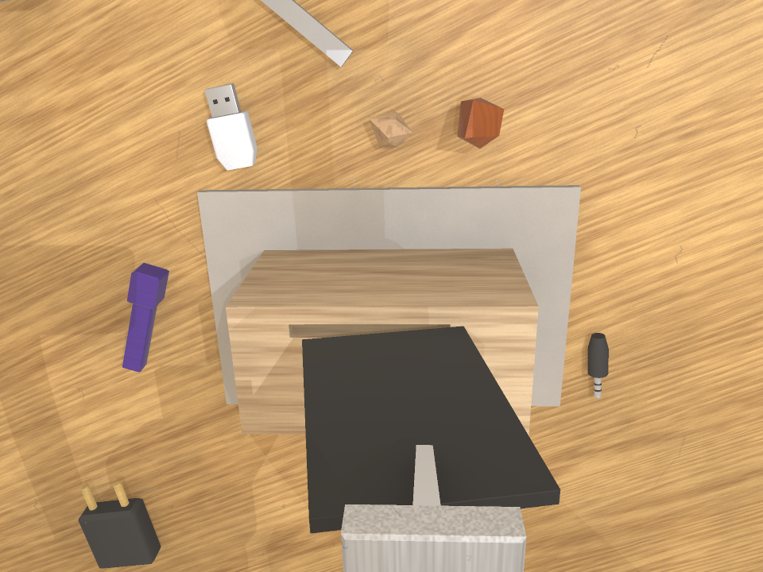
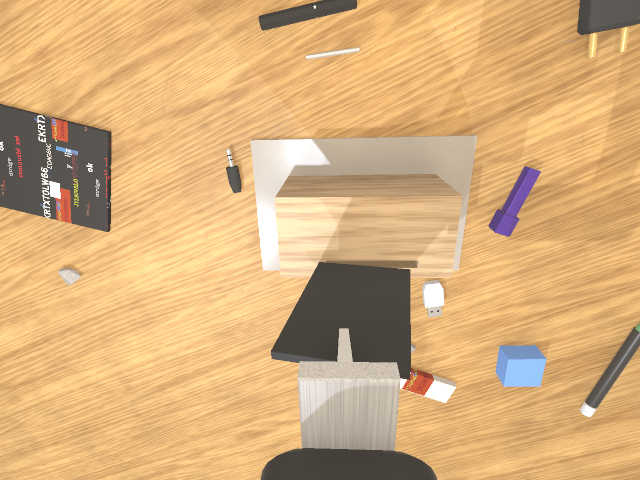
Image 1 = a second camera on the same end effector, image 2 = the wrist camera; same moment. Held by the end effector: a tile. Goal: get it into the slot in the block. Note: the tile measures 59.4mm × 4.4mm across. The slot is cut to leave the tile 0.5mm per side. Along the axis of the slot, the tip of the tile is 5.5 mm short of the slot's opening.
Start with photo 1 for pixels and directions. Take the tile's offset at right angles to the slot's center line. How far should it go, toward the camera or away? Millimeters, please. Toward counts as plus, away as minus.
-0.9 mm
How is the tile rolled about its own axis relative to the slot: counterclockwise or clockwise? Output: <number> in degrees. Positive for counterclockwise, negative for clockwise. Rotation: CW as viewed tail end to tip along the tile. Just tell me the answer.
0
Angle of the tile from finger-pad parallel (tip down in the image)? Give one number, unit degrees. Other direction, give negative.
0
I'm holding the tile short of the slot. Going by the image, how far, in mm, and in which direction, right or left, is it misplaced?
5.7 mm, right
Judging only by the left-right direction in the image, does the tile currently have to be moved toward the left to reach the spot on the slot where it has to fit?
Yes
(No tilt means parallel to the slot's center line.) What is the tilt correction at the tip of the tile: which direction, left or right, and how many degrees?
Right, 10°
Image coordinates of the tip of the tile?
x=384, y=337
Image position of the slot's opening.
x=369, y=331
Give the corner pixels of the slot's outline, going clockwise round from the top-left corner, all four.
x=288, y=324, x=450, y=324, x=450, y=337, x=289, y=337
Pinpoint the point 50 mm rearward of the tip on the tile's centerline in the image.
x=407, y=414
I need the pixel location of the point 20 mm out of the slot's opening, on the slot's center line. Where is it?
x=365, y=357
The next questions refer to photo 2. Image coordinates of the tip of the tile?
x=363, y=268
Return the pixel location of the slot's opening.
x=371, y=264
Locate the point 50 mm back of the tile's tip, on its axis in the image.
x=352, y=311
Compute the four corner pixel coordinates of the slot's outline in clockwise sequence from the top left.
x=326, y=260, x=418, y=260, x=417, y=268, x=326, y=268
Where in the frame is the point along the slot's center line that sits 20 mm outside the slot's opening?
x=374, y=278
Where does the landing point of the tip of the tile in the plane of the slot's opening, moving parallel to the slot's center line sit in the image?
x=363, y=264
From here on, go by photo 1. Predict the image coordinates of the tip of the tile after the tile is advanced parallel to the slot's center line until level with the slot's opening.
x=384, y=331
